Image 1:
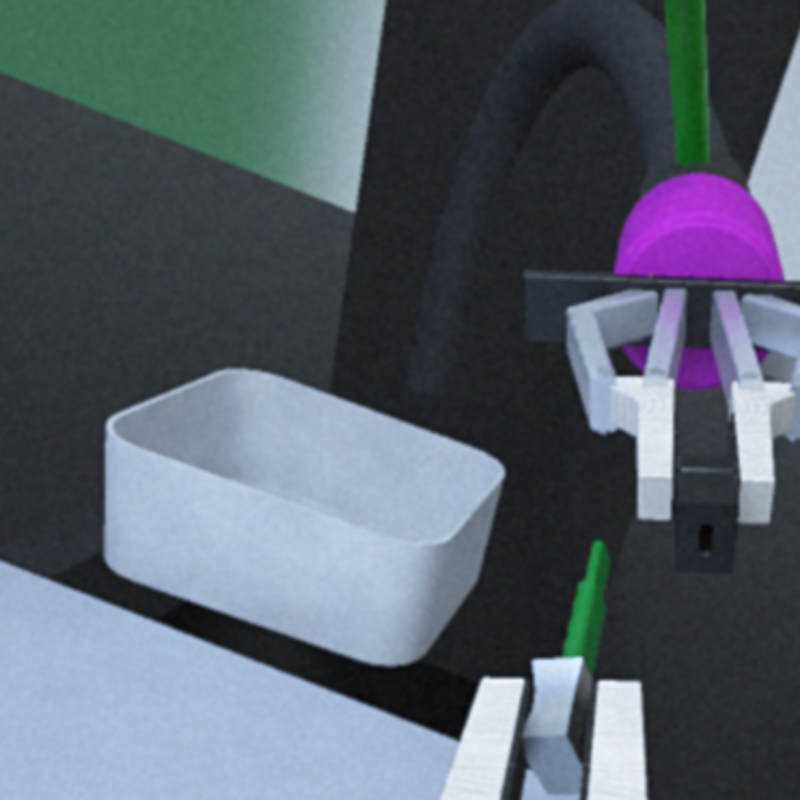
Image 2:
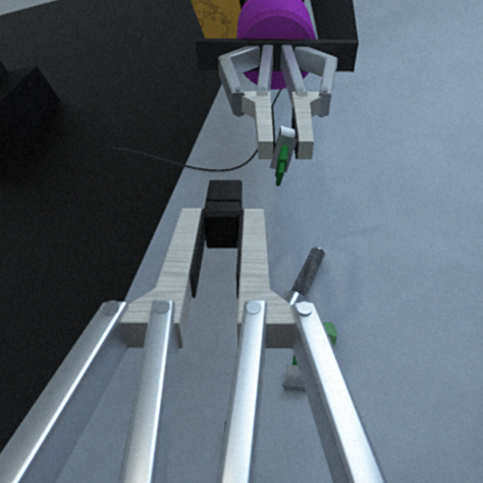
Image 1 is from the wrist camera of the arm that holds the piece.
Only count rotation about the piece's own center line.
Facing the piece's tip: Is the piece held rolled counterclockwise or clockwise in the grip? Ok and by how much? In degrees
14.5 degrees clockwise

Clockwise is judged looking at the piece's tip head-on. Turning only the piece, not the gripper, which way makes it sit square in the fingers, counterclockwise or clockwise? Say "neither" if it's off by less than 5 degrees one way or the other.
counterclockwise

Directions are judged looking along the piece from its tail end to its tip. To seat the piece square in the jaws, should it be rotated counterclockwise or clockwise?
clockwise

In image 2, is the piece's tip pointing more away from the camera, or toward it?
toward
